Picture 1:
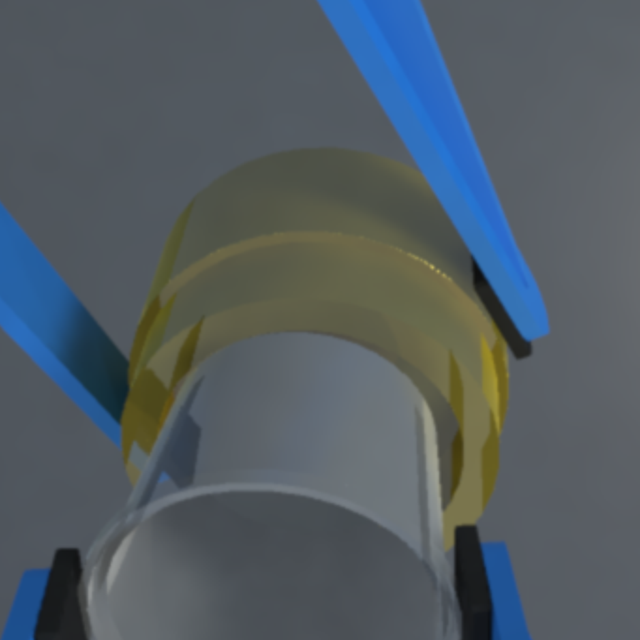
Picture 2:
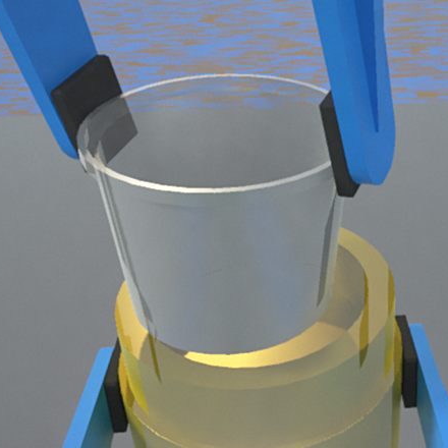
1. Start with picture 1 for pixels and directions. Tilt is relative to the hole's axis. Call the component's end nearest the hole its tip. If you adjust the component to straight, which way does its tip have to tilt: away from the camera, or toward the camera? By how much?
Away from the camera, 2 degrees
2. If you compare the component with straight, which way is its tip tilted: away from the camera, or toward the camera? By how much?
Toward the camera, 2 degrees
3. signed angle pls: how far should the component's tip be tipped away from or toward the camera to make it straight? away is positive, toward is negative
+2°
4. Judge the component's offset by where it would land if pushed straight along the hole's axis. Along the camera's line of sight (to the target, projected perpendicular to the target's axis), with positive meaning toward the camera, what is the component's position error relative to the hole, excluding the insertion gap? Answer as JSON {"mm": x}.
{"mm": 7.3}
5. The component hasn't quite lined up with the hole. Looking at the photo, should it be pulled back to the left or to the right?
It should be pulled back to the right.
